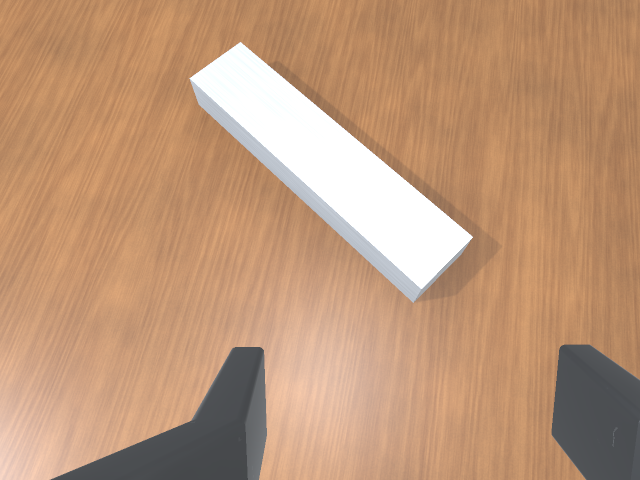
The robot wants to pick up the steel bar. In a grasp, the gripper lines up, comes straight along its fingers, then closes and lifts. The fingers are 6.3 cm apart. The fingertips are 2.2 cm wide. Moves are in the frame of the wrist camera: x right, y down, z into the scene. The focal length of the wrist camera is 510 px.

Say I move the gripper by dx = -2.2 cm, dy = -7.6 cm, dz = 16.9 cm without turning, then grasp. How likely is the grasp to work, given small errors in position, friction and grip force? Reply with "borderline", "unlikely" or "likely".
unlikely

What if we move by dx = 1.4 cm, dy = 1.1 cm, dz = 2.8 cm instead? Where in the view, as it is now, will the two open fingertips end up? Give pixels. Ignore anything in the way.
(327, 404) and (558, 402)

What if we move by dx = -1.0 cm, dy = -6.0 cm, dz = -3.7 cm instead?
(169, 61) and (601, 57)
